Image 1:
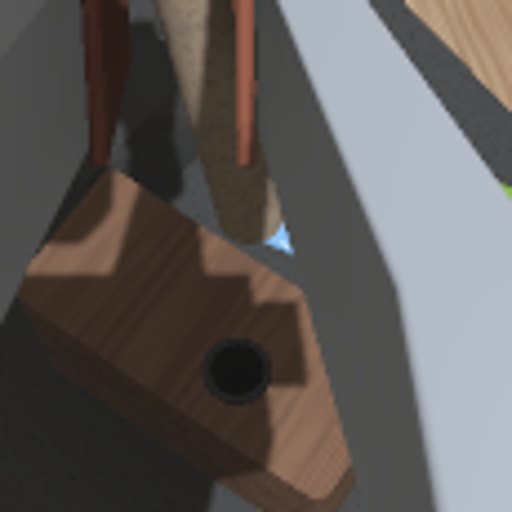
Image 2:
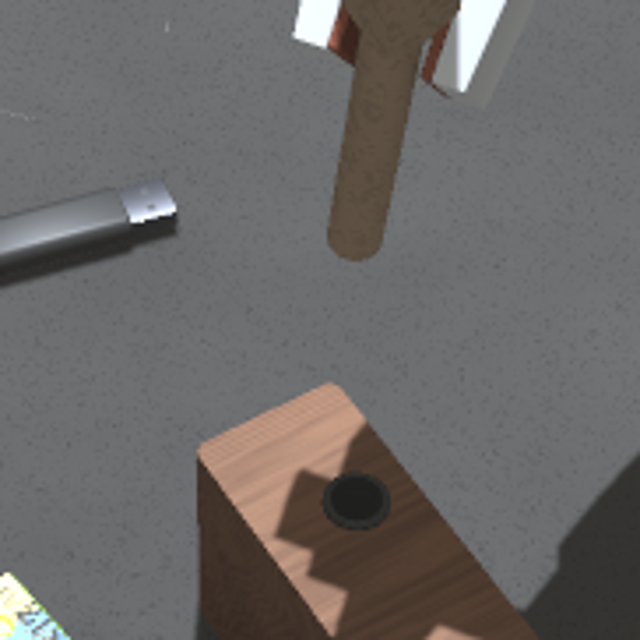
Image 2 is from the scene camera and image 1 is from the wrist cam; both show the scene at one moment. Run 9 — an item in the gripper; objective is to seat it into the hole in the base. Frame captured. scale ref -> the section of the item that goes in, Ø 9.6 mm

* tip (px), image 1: x=251, y=215

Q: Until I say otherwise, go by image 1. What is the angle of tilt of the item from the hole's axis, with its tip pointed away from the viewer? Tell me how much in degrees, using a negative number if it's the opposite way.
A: -9

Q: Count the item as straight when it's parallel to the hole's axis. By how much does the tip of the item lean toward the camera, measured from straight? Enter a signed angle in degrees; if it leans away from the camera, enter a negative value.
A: 9°
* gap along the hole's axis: 77 mm
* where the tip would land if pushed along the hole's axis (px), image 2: x=334, y=500
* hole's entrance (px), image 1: x=237, y=369
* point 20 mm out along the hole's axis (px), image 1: x=234, y=341
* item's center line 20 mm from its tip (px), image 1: x=232, y=140
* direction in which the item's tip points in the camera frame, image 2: [-0.07, 0.41, 0.91]
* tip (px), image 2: x=354, y=237

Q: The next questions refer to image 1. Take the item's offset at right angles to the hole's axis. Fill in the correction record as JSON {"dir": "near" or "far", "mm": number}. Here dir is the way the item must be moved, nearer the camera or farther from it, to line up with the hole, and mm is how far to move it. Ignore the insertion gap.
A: {"dir": "near", "mm": 2}

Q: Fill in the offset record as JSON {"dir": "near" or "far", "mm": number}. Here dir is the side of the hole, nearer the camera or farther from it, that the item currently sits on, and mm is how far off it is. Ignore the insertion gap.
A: {"dir": "far", "mm": 2}
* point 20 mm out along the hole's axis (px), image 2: x=362, y=437

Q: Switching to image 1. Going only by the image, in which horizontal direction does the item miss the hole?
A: Rightward

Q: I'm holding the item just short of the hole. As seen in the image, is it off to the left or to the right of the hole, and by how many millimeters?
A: To the right, 4 mm

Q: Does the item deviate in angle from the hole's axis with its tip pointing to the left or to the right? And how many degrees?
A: 6 deg right

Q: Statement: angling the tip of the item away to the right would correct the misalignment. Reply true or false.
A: false
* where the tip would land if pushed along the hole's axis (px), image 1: x=257, y=358
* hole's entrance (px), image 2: x=356, y=498
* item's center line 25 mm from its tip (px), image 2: x=369, y=156

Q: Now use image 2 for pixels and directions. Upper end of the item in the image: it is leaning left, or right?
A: right
